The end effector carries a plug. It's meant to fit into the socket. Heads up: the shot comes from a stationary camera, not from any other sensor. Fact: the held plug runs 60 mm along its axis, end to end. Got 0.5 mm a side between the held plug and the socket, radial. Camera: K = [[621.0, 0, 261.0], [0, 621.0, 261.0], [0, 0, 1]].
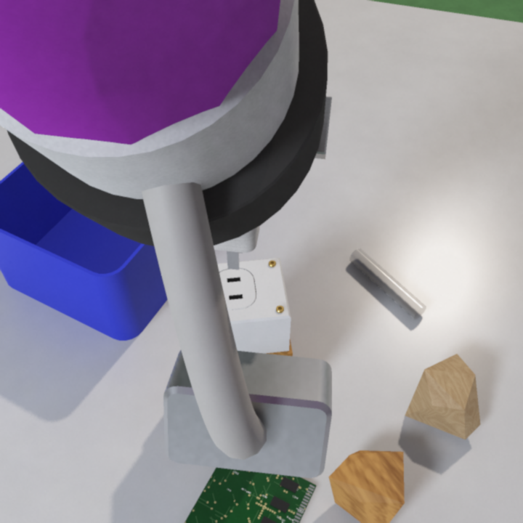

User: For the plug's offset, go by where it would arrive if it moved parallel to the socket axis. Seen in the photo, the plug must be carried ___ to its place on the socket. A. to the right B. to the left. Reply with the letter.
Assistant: B
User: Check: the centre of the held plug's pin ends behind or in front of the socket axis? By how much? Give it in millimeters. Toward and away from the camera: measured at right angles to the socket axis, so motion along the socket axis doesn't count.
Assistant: behind, 0.5 mm
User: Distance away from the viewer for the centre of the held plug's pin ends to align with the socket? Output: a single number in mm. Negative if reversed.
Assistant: -0.5
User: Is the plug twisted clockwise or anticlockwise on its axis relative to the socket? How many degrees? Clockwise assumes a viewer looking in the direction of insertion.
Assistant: clockwise, 15°
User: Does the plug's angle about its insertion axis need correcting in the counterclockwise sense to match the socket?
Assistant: Yes.
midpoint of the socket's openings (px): (234, 288)
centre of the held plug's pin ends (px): (235, 260)
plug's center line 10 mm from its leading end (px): (234, 247)
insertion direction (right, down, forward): [0.00, 0.63, 0.77]
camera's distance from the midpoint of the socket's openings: 36.4 cm
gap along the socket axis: 24.9 mm
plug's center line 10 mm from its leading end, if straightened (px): (234, 248)
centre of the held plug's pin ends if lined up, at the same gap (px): (233, 261)
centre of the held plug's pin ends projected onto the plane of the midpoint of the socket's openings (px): (237, 287)
